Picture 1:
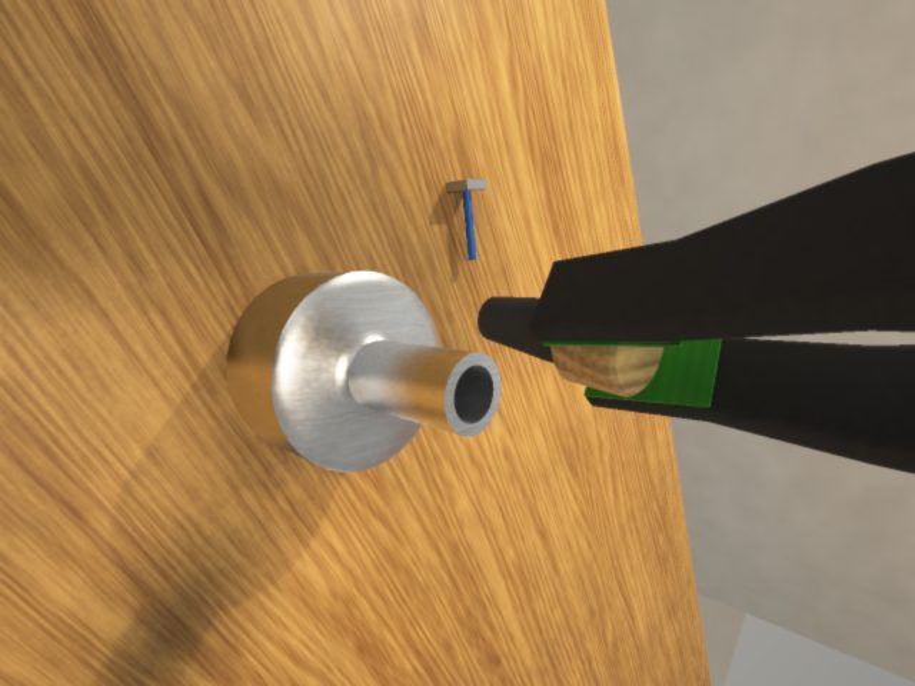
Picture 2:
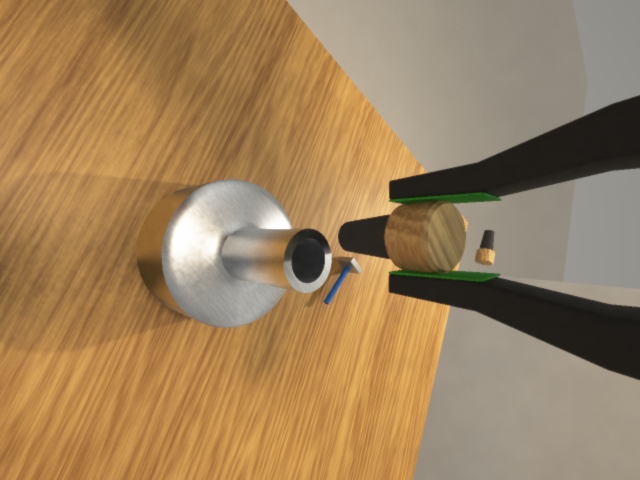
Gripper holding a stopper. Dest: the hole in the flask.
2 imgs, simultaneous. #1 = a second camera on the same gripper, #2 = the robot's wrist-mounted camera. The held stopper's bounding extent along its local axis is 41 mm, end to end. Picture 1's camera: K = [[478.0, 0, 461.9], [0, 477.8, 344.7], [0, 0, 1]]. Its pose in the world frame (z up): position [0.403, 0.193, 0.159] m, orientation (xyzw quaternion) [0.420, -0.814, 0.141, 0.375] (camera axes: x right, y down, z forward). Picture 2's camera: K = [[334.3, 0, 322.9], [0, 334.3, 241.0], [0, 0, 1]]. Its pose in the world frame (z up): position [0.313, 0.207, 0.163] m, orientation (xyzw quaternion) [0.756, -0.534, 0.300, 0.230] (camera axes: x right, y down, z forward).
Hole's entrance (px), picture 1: (474, 394)
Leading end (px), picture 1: (493, 318)
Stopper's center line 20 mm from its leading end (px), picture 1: (555, 330)
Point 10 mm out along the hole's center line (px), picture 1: (504, 400)
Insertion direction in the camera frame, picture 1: [-0.73, -0.09, 0.68]
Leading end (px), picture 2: (349, 236)
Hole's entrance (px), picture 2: (309, 260)
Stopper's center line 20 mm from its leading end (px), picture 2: (390, 236)
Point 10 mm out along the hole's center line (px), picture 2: (329, 262)
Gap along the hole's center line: 2.1 mm
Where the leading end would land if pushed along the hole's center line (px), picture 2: (345, 236)
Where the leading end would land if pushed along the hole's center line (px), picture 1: (487, 317)

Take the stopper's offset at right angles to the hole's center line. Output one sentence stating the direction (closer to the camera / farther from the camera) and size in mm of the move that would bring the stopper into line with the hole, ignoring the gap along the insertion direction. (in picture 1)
Move it 1.0 mm closer to the camera.

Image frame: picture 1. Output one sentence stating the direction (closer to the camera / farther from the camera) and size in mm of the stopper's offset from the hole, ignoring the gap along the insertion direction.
The stopper is 1.0 mm farther from the camera.

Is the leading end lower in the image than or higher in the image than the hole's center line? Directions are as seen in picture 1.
Higher

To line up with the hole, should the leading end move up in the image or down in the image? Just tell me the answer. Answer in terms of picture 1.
Down

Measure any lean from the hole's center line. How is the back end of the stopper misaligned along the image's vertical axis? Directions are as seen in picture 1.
Tilted down

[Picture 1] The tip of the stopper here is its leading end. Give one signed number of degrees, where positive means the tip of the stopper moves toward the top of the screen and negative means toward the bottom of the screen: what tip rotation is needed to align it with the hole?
-6.0

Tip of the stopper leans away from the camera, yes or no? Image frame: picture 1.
Yes

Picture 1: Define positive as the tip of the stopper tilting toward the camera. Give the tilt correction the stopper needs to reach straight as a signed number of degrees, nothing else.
3.9
